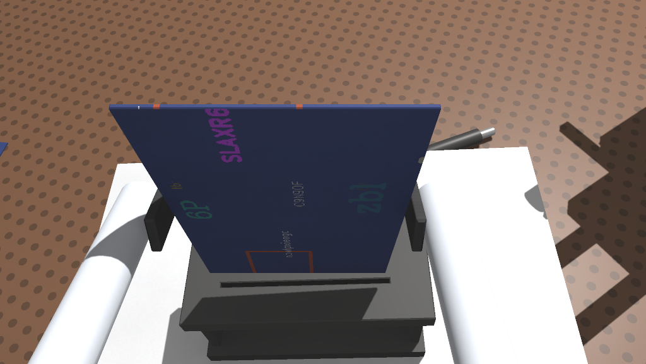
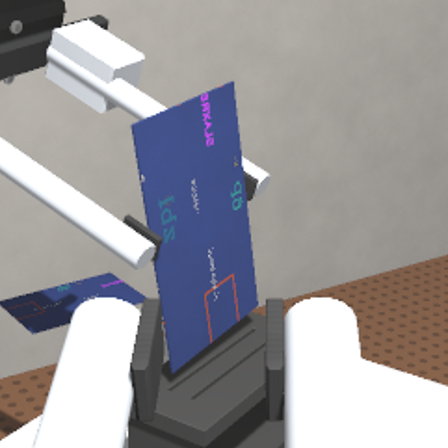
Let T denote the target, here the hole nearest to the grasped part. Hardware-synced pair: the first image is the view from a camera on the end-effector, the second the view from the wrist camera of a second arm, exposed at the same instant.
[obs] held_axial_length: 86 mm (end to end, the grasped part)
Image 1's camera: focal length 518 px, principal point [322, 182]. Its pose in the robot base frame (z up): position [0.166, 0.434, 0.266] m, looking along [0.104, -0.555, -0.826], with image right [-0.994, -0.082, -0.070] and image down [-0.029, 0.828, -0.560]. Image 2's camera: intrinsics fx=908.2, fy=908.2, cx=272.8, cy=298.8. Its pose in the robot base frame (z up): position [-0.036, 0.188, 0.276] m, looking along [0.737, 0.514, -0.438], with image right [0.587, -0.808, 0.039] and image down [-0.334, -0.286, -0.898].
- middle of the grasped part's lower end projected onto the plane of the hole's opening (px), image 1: [300, 282]
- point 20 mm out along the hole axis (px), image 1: [297, 255]
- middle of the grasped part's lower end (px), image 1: [297, 271]
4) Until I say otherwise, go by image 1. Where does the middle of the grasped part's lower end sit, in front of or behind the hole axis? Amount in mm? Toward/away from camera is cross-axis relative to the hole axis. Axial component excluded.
behind, 0.6 mm
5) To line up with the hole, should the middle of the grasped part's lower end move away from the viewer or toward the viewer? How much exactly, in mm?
toward, 0.6 mm
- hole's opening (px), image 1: [304, 282]
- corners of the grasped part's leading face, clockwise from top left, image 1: [215, 270], [380, 270], [380, 273], [214, 273]
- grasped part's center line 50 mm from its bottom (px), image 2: [200, 207]
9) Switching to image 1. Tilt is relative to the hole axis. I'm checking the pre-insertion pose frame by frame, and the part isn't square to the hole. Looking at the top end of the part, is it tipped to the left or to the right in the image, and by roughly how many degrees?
To the right, about 2°
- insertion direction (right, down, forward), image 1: [0.07, 0.56, 0.83]
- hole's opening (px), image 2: [214, 357]
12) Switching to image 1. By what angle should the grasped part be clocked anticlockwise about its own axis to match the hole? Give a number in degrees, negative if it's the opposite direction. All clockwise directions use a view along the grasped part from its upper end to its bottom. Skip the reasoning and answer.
0
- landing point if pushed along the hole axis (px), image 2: [217, 356]
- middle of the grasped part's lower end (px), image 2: [217, 337]
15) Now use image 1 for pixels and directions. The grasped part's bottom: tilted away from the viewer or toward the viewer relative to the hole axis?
away
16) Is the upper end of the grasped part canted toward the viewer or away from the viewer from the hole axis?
toward
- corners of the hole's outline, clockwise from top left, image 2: [168, 388], [252, 328], [255, 329], [172, 389]
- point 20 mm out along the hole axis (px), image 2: [215, 308]
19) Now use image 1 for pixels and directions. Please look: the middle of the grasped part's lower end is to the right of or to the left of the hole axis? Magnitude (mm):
left, 1.1 mm
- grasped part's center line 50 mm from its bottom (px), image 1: [288, 201]
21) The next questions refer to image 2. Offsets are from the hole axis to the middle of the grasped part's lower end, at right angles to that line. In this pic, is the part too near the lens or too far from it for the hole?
Too far
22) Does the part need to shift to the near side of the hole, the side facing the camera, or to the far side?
near
